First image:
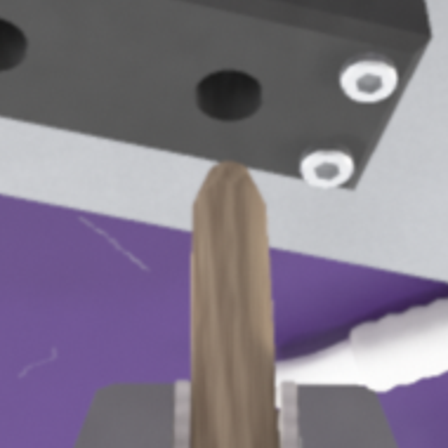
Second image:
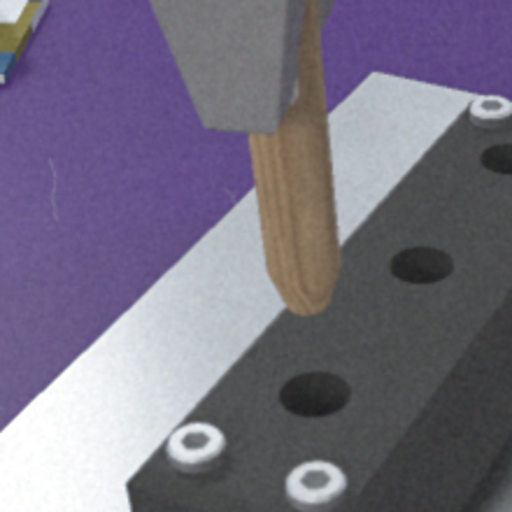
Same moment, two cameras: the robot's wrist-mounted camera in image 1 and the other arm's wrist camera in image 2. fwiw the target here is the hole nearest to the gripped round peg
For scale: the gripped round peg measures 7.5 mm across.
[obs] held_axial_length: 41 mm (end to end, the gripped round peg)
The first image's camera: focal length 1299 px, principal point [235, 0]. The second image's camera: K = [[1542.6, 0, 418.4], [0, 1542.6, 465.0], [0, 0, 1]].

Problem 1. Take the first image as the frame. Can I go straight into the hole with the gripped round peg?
Yes. It's lined up and straight, so guide it straight in.
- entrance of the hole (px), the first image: [229, 95]
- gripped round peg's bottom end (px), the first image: [228, 176]
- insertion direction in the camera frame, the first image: [0.00, -0.62, 0.78]
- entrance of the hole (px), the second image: [315, 394]
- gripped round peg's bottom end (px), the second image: [307, 301]
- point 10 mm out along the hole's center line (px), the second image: [309, 318]
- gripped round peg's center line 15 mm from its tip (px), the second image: [293, 175]
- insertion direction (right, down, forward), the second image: [0.02, 0.74, 0.67]
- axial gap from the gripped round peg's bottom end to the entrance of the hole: 0.0121 m
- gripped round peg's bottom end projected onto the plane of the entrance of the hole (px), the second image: [315, 393]
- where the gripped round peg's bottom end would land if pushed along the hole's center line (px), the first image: [228, 96]

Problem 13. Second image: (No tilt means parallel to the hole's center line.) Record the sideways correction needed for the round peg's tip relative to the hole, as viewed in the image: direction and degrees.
Left, 2°
